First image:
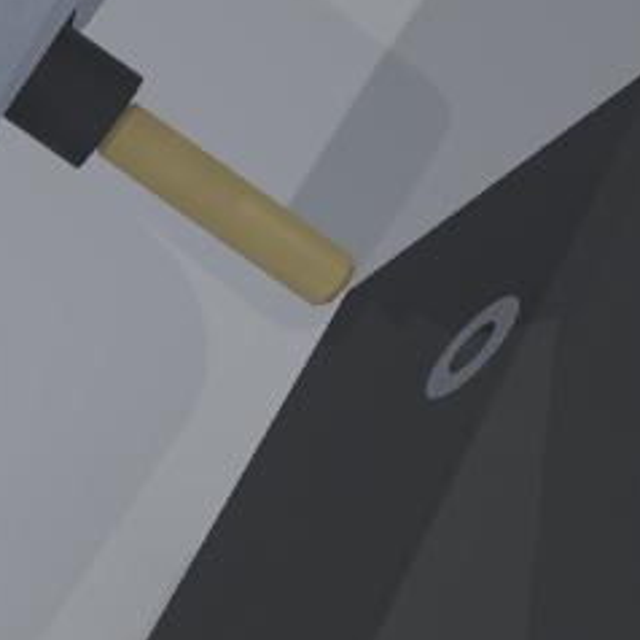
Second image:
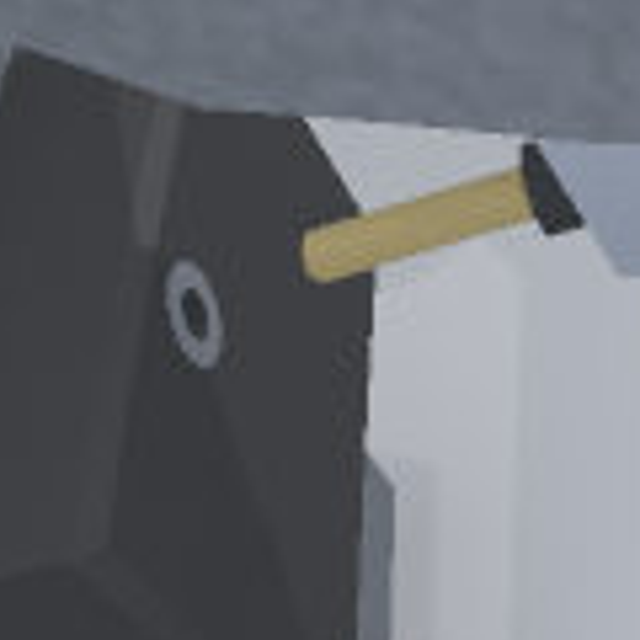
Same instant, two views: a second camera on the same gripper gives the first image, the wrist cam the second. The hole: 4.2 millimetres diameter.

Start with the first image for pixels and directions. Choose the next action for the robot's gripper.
Swing the held component's back end 3 degrees further from the camera, pivoting on its tip. Move the held component 1.8 mm toward the top of the picture and 1.7 mm further from the camera. Then guide it straight in.
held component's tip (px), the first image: (339, 285)
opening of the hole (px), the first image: (471, 347)
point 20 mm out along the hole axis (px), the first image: (220, 162)
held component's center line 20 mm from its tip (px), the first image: (84, 105)
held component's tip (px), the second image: (308, 260)
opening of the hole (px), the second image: (195, 314)
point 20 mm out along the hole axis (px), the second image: (441, 252)
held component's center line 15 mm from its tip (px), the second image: (496, 201)
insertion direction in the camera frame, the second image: [-0.96, 0.19, 0.22]
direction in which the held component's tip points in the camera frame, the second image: [-0.95, 0.24, 0.21]
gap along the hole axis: 9.4 mm
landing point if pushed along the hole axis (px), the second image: (198, 289)
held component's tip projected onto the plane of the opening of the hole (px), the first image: (459, 374)
